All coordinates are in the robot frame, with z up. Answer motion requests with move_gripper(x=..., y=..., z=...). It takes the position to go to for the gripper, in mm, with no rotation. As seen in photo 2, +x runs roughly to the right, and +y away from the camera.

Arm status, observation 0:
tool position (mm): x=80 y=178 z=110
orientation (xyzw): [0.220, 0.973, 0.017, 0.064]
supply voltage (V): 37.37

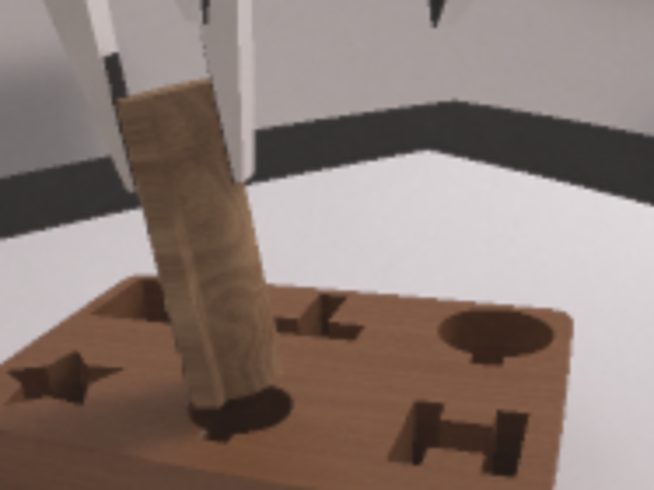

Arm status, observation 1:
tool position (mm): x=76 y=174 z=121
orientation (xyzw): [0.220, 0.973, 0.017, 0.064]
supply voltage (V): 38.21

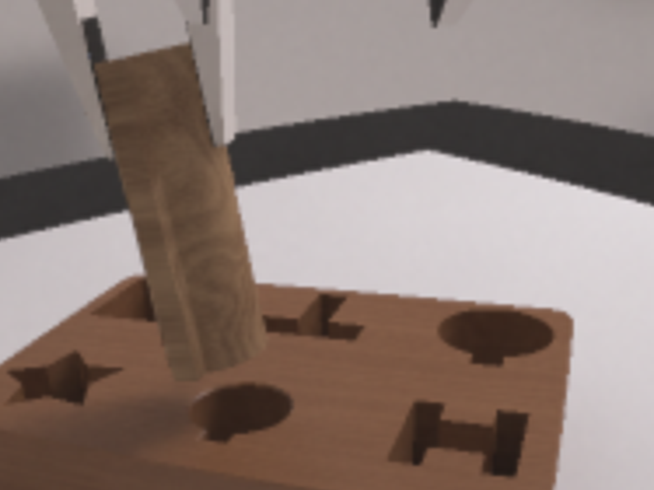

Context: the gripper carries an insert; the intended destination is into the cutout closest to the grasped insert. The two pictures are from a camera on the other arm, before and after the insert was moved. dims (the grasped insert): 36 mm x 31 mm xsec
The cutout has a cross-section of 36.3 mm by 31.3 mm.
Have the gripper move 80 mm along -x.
move_gripper(x=-4, y=174, z=121)
